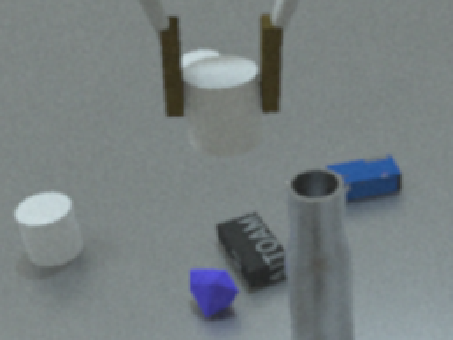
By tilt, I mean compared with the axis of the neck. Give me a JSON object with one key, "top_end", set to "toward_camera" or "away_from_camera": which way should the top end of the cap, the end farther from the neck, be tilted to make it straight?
{"top_end": "toward_camera"}
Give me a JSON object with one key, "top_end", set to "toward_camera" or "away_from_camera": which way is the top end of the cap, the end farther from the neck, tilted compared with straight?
{"top_end": "away_from_camera"}
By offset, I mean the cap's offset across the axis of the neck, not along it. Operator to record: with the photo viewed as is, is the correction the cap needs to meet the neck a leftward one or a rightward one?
Rightward
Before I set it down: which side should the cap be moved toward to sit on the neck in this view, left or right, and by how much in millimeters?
Right, 28 millimeters
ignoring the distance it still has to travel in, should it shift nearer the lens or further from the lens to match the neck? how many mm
nearer the lens, 15 mm
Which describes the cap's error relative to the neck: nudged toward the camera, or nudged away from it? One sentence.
It's nudged away from the camera.
